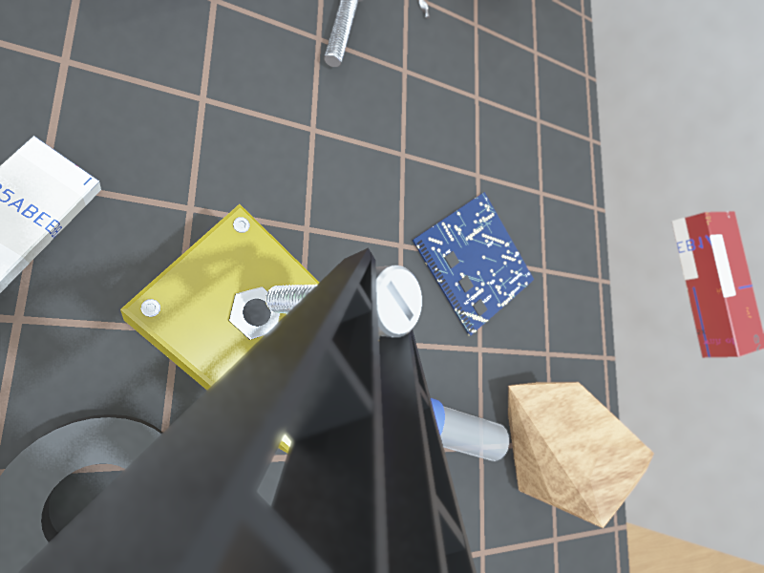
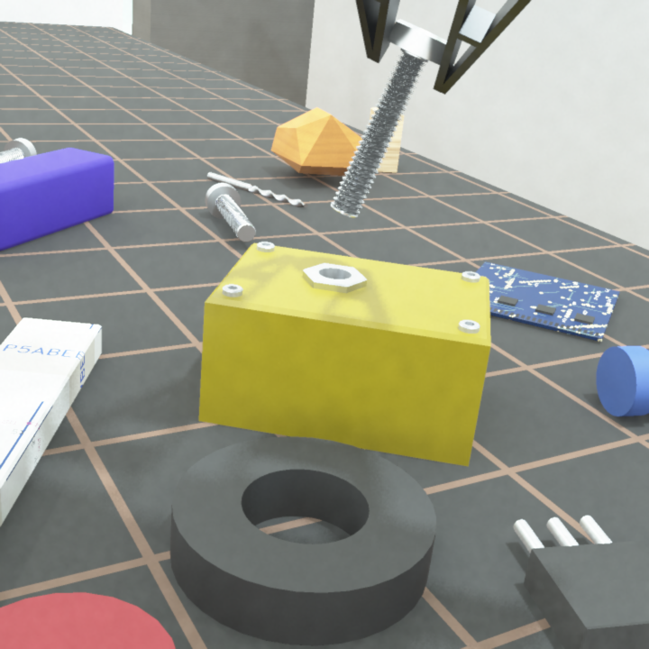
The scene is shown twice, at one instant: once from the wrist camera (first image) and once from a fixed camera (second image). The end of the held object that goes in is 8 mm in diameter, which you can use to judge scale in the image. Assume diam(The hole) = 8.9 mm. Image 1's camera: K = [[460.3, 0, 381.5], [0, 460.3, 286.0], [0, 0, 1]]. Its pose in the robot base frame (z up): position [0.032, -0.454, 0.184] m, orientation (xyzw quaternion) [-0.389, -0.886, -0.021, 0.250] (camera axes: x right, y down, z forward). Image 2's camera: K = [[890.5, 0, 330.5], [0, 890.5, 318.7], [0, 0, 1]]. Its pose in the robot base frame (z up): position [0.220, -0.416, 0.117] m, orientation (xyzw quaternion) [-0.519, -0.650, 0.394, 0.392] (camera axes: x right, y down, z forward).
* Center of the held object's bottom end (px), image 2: (343, 211)
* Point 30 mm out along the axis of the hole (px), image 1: (282, 299)

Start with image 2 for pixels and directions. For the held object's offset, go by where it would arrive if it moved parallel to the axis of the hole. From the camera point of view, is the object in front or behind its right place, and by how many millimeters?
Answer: Behind, 3 mm

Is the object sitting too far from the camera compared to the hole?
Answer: Yes
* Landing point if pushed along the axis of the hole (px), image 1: (263, 306)
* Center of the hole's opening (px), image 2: (335, 273)
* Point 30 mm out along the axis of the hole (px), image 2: (347, 162)
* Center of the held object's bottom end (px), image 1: (276, 299)

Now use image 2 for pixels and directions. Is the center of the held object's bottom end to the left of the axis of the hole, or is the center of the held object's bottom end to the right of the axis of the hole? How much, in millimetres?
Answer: 0 mm
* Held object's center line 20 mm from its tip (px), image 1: (318, 299)

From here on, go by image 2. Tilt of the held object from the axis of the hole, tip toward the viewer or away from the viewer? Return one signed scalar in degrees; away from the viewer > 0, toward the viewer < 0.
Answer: -4

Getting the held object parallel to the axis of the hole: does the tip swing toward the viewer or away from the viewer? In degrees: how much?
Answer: Away, 4°
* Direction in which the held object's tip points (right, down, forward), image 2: [-0.40, 0.86, 0.31]
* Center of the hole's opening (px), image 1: (257, 312)

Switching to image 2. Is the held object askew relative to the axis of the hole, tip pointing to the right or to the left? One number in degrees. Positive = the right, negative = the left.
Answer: -18

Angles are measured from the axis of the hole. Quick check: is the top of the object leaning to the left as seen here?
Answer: No.
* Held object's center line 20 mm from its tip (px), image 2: (375, 141)
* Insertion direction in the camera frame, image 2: [-0.10, 0.92, 0.38]
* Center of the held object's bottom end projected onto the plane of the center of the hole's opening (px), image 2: (337, 270)

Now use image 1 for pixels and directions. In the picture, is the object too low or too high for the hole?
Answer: It's too high in the picture.

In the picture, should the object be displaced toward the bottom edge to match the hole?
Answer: Yes
